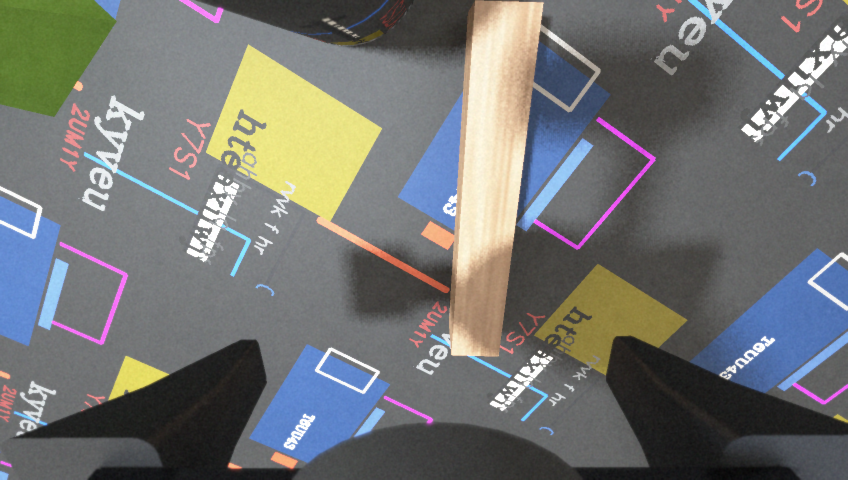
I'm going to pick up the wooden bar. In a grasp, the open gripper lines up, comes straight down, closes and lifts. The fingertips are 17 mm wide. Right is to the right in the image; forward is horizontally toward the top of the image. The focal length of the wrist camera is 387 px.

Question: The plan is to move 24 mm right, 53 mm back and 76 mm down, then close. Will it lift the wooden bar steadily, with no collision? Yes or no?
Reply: Yes

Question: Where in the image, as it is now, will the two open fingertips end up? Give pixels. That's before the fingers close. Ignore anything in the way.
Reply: [379, 344] and [575, 342]

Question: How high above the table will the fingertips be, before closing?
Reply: 12 mm
